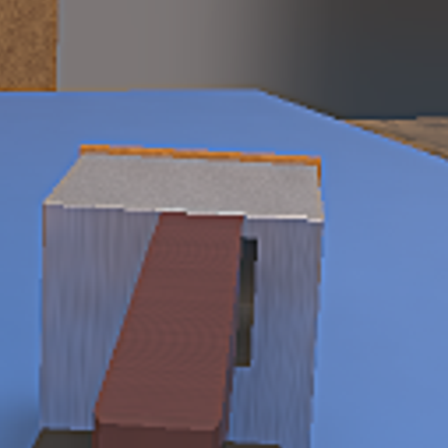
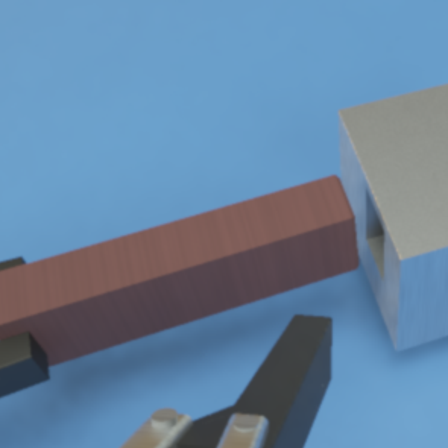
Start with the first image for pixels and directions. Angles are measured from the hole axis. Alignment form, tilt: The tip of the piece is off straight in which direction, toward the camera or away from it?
The tip is off straight by 2° toward the camera.
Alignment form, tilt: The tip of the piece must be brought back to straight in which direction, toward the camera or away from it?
The tip must be brought back 2° away from the camera.
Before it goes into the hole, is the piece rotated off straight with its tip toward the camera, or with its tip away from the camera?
It's rotated with its tip toward the camera.
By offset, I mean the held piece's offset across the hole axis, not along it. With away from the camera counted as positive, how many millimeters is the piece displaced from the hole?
-7 mm
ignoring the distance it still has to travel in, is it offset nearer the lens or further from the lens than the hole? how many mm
nearer the lens, 7 mm
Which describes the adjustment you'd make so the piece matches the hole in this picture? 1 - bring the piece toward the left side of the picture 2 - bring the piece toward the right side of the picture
2
